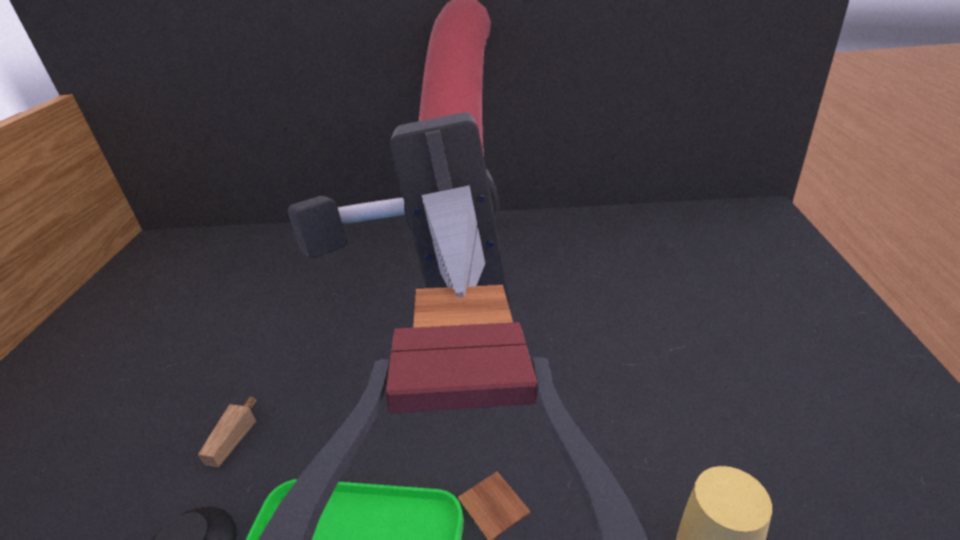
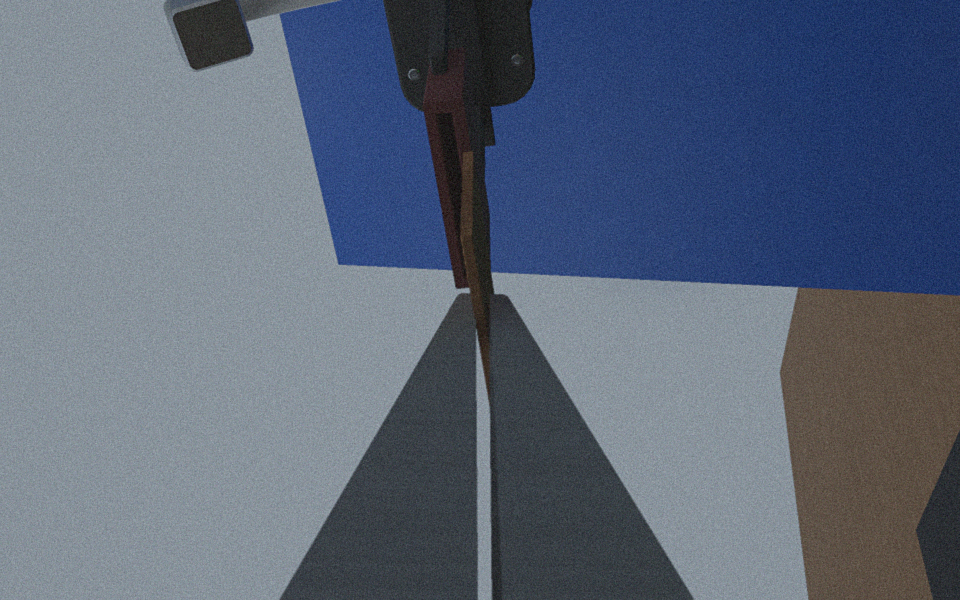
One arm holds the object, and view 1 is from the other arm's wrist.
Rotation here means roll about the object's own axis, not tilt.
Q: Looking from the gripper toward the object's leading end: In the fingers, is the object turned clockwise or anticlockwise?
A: Anticlockwise

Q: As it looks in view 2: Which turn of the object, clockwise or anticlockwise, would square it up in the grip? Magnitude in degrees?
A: Clockwise, 9.9°

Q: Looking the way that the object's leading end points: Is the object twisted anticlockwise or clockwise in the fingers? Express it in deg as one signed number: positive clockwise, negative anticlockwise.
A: -9.9

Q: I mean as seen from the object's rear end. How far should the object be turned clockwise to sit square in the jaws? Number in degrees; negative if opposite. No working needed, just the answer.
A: 9.9
